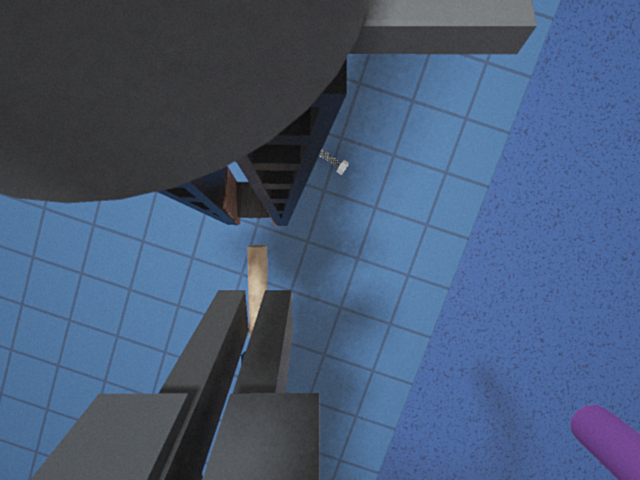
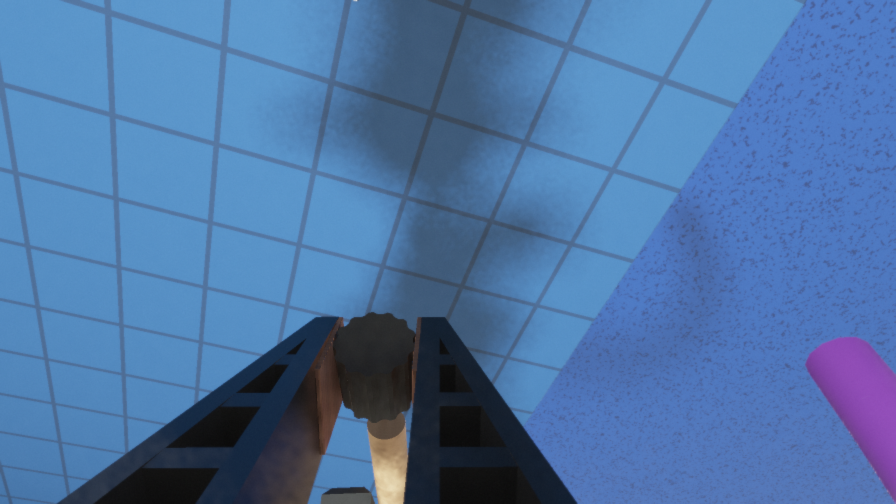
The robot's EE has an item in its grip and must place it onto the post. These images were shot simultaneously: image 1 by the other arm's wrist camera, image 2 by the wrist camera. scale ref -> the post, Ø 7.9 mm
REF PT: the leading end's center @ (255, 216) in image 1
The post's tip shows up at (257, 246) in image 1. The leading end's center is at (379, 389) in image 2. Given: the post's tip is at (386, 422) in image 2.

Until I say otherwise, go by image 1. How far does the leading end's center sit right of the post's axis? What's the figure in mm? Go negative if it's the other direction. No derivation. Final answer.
-1
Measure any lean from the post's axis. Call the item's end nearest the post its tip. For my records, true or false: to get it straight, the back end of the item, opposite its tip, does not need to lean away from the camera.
False
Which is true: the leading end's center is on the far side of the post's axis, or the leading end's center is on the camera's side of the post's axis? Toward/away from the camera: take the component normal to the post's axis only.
Camera's side
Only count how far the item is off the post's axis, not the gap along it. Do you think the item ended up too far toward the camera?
Yes
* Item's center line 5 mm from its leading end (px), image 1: (255, 203)
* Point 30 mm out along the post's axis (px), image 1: (256, 171)
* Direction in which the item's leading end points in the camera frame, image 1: [-0.01, 0.98, 0.18]
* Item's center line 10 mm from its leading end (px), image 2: (376, 355)
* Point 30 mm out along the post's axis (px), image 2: (374, 316)
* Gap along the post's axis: 12 mm
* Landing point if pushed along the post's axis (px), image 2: (384, 427)
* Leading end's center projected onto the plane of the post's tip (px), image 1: (256, 246)
